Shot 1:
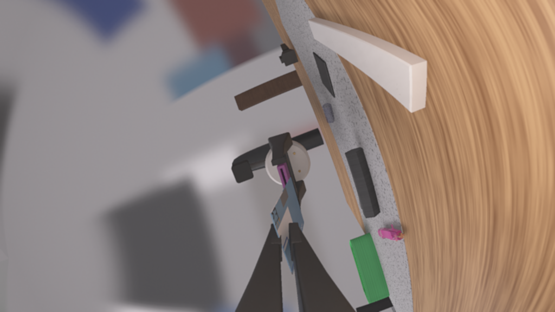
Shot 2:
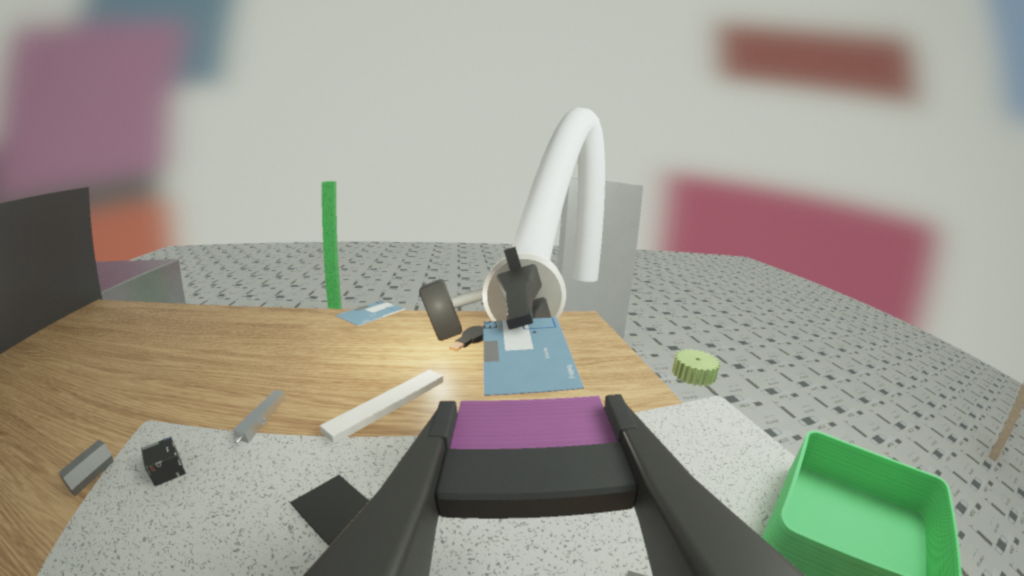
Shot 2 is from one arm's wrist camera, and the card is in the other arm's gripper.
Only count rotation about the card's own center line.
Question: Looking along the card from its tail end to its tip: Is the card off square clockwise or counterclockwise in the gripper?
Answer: counterclockwise
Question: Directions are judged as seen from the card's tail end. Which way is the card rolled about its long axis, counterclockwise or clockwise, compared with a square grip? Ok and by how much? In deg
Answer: counterclockwise, 15°
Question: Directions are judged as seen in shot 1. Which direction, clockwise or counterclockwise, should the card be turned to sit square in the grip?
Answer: clockwise
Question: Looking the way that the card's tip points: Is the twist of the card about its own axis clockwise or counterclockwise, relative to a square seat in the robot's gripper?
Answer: counterclockwise
